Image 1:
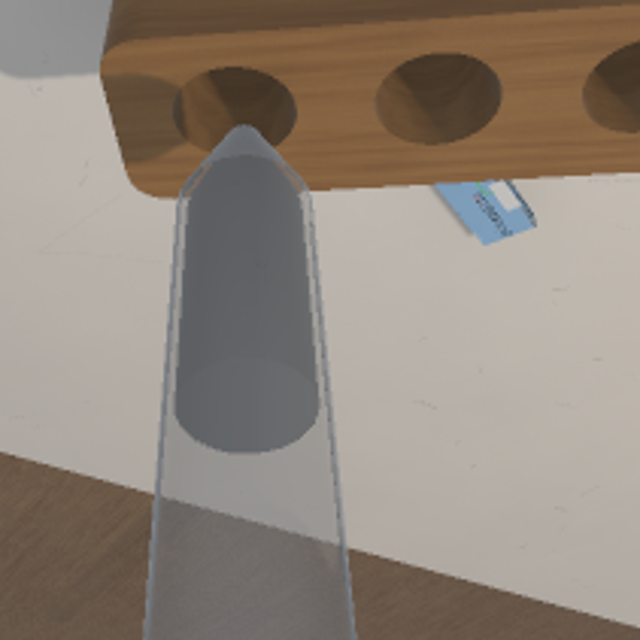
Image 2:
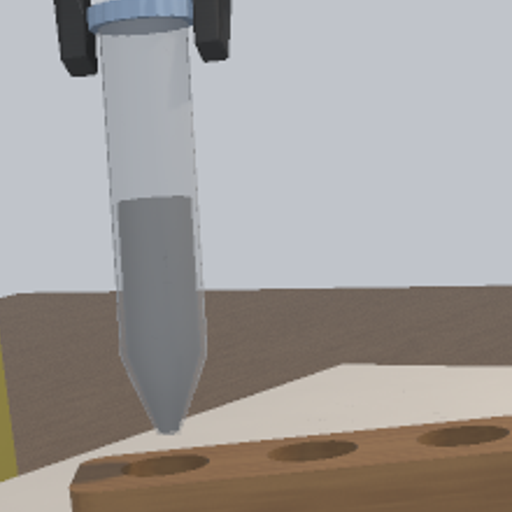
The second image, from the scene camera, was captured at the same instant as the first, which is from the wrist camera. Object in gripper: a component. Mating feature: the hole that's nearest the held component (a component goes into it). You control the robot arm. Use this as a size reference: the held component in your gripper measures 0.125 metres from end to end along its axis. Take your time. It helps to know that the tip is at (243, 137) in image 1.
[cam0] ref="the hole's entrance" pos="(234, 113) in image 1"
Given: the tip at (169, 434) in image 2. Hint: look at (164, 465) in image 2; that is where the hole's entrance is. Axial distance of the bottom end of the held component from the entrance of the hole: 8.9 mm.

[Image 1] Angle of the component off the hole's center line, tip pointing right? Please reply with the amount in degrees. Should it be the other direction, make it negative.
-1
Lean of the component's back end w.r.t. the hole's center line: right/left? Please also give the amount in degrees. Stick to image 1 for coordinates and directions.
1° right
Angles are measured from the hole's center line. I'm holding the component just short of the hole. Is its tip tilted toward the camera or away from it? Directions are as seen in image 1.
Away from the camera.
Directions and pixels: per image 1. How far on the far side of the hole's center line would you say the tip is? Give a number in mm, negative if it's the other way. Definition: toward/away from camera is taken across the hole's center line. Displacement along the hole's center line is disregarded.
-1.8
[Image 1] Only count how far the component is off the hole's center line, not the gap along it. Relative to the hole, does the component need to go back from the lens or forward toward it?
Back from the lens, 1.8 mm.
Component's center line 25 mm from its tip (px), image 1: (244, 216)
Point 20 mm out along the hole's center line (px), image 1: (232, 182)
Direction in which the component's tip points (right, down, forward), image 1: [-0.01, -0.55, 0.84]
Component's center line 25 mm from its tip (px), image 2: (163, 349)
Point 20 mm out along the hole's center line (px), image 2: (156, 399)
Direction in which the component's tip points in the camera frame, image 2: [0.07, 0.99, 0.08]
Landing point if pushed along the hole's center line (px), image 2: (172, 463)
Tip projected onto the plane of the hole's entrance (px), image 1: (244, 108)
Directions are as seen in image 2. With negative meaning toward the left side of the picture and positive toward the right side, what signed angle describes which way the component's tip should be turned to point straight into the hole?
+3°
